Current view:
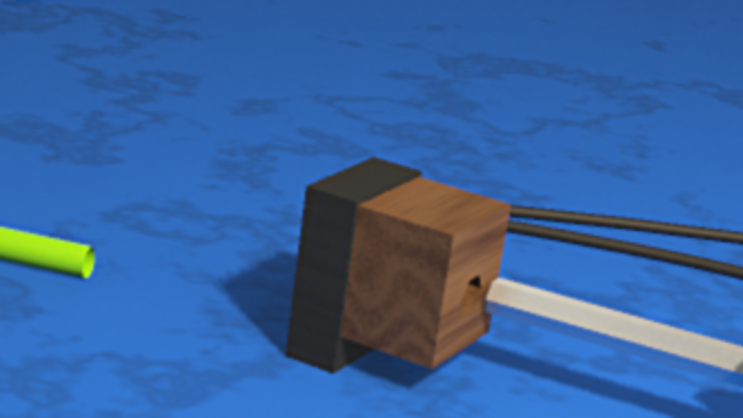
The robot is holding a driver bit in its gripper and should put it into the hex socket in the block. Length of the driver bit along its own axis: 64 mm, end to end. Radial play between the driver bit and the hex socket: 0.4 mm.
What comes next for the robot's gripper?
Swing the driver bit's rear end 2° down in the image and 5° toward the camera, pivoting on its tip. Roll it 3° counterclockwise, as seen from its rear end. Shift the driver bit 0.9 mm down in the image and 6.0 mm toward the camera. Then guide it straight in.

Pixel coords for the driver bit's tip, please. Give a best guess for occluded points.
(490, 294)

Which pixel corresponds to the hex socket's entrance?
(471, 294)

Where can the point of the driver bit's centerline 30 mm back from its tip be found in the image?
(693, 352)

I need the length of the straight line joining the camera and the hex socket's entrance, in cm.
26.4 cm

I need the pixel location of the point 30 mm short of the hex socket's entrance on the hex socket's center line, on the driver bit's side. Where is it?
(671, 360)

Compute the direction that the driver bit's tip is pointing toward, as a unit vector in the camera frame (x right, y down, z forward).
[-0.88, -0.28, 0.40]

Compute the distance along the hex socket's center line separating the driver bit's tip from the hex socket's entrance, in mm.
0.4 mm

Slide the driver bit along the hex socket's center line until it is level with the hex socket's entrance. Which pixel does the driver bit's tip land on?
(488, 293)

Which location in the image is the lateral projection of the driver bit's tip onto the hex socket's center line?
(473, 295)

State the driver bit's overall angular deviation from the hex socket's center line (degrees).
5°
